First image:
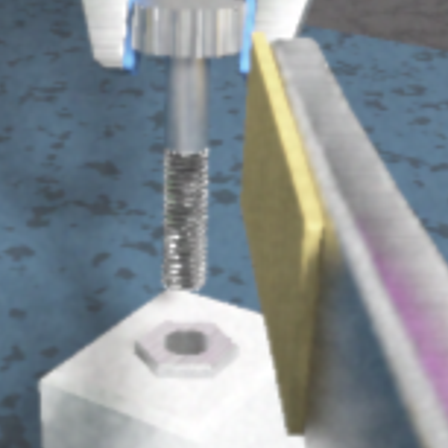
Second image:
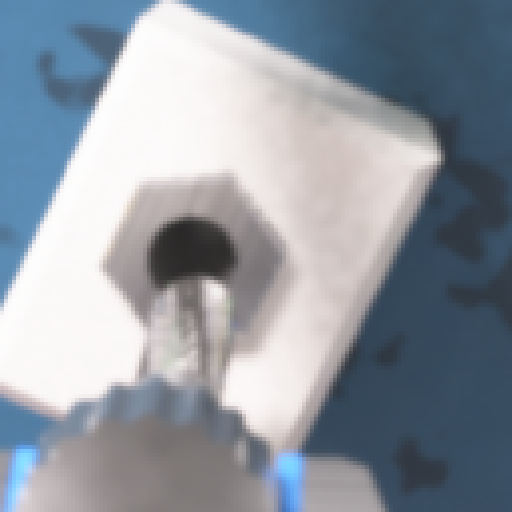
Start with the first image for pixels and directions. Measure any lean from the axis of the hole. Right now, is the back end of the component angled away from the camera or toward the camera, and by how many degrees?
Away from the camera, 6 degrees

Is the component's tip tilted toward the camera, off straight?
Yes.

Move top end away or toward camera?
toward

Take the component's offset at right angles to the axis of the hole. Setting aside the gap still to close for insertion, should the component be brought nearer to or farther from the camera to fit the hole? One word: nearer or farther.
nearer
